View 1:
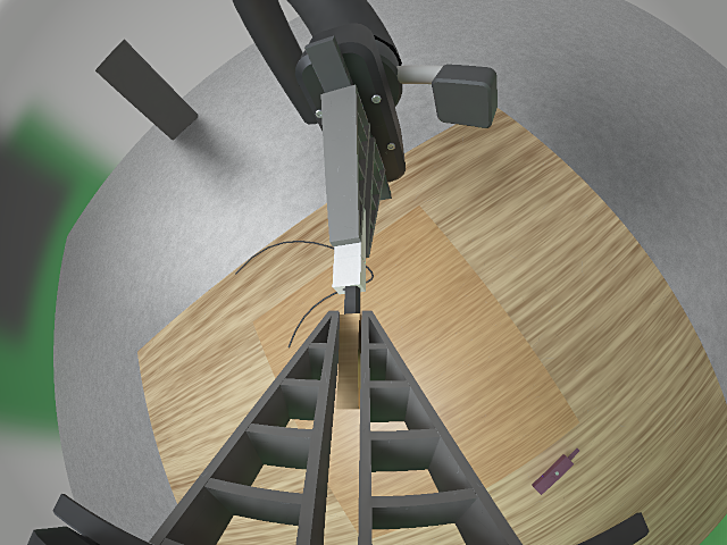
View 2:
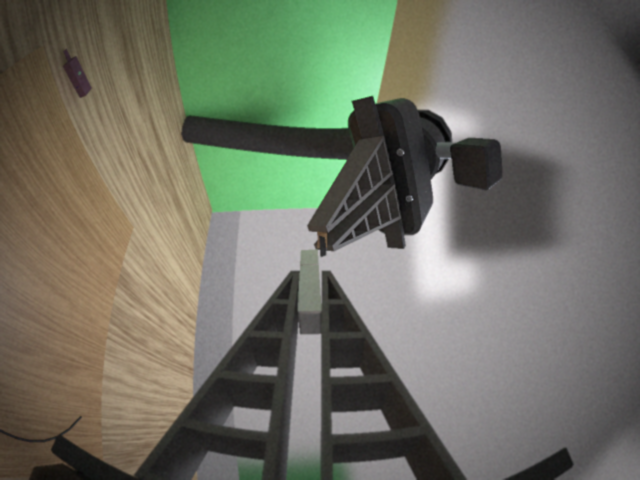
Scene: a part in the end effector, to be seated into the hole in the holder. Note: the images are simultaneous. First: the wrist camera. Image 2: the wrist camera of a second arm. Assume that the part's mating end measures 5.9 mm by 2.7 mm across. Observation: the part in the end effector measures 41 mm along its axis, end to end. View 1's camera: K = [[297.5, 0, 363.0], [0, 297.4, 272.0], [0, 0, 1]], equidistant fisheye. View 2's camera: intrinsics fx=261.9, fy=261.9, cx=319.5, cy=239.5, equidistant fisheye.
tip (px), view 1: [351, 287]
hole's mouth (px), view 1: [349, 289]
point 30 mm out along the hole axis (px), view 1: [347, 370]
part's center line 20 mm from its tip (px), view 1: [350, 343]
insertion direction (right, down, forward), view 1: [0.00, -0.90, 0.44]
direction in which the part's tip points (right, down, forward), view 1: [0.00, -0.90, 0.44]
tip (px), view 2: [323, 252]
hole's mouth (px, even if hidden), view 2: [309, 260]
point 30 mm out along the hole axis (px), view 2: [309, 231]
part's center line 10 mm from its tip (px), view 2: [322, 241]
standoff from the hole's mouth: 2.0 mm
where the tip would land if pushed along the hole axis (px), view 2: [323, 254]
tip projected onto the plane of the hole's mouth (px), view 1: [351, 282]

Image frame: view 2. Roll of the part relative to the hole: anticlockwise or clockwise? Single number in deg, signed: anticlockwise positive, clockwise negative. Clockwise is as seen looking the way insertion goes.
-1

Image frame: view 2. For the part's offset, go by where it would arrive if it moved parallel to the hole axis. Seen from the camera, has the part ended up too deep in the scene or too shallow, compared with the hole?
Too shallow

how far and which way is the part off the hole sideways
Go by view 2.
6.1 mm right

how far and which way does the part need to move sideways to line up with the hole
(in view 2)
6.1 mm left
